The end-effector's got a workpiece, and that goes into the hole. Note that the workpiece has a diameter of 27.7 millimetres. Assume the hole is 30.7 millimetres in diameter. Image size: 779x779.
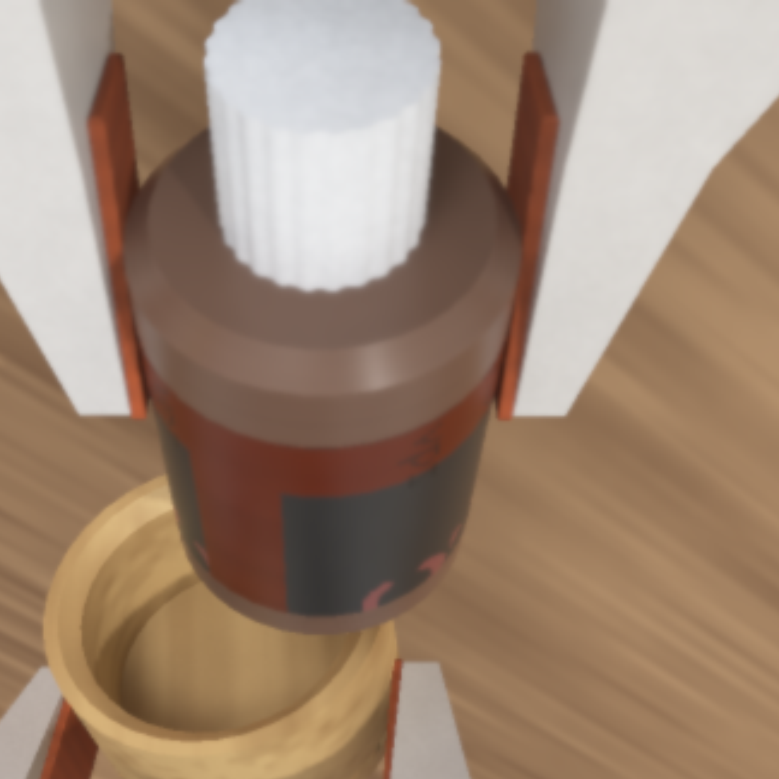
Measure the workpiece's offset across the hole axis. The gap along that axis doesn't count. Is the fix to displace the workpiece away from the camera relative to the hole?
Yes
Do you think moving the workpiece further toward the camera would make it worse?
Yes
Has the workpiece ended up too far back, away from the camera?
No
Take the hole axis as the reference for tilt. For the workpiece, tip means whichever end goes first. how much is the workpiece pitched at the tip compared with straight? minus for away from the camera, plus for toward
-6°
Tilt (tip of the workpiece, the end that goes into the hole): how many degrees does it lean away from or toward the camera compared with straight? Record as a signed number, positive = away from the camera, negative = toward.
6°
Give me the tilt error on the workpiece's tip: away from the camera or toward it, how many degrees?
Away from the camera, 6°
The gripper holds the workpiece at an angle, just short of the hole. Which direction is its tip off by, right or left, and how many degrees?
Left, 7 degrees
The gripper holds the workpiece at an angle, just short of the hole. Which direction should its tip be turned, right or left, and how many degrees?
Right, 7 degrees
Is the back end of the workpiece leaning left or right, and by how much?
Right, 7°
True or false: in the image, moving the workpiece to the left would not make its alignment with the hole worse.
True
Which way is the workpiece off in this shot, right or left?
It's off to the right.
